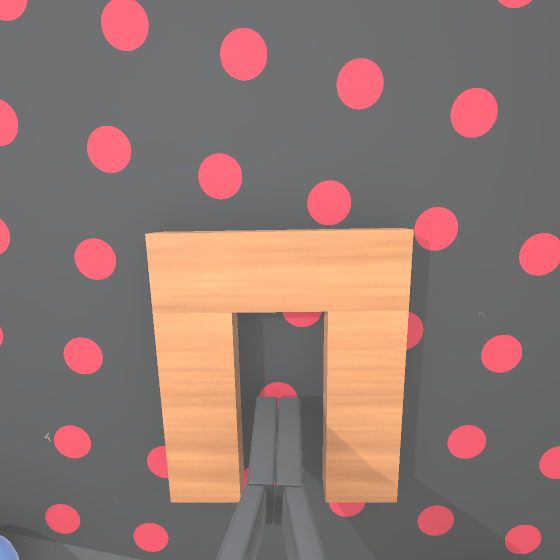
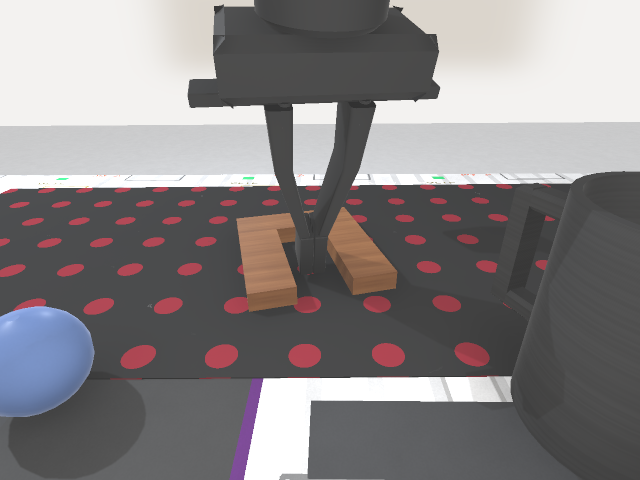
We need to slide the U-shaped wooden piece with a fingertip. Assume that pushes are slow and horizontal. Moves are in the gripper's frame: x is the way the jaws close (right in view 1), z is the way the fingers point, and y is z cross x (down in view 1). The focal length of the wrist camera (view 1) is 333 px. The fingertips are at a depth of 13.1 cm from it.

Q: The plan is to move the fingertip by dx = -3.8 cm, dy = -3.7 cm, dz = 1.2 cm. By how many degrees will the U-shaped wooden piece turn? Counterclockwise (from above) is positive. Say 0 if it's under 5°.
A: -24
